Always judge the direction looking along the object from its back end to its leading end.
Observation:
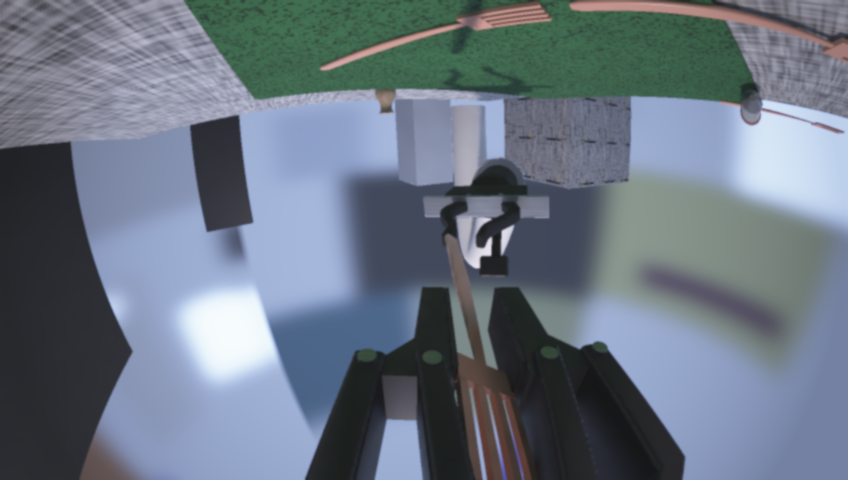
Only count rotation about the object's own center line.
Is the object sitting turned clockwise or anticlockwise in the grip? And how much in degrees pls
Clockwise, 30.4°
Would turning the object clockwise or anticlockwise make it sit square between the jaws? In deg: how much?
Anticlockwise, 30.4°
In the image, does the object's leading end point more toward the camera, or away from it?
Away
